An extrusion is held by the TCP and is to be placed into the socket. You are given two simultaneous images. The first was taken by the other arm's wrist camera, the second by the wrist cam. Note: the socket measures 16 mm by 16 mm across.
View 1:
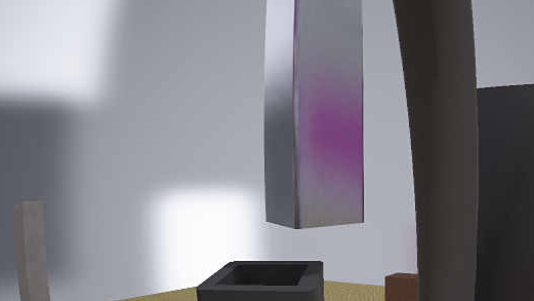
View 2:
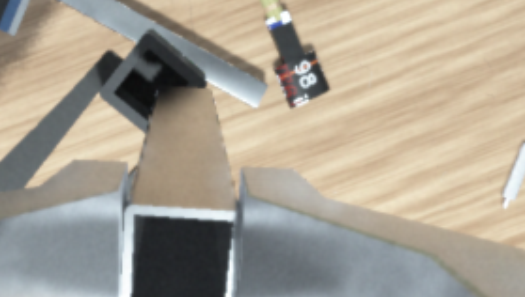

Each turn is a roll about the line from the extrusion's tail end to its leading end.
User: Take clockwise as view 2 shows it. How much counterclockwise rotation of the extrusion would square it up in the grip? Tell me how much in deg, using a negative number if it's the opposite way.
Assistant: 1.5
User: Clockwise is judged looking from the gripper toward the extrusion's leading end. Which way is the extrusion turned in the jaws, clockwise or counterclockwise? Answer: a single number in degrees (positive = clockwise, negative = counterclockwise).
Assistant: 1.5
